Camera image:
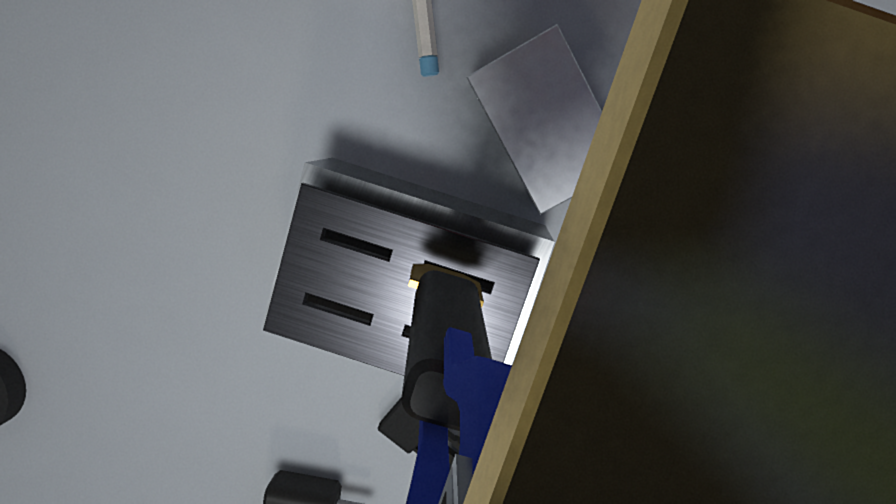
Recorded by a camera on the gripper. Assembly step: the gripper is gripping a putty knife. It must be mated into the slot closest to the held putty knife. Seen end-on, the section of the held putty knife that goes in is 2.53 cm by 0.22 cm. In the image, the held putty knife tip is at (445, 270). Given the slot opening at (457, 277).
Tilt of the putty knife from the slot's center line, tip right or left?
left
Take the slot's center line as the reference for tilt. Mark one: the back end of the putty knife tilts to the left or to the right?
right
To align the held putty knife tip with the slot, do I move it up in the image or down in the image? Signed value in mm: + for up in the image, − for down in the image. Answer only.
-4
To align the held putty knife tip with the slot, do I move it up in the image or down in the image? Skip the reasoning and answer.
down
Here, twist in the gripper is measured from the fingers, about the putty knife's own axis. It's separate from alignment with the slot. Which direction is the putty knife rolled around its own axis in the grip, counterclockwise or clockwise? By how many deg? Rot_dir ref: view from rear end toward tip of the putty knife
0°
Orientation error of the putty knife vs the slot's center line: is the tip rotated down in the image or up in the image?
up
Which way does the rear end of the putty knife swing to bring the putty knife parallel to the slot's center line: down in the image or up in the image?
up
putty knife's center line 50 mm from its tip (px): (447, 312)
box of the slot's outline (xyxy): [423, 262, 492, 292]
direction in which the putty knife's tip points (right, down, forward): [-0.01, -0.22, 0.97]
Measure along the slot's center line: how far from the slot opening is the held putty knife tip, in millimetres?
Unclear from nearly end-on: roughly 0 to 12 mm. A side view would help.
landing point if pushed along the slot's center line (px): (446, 266)
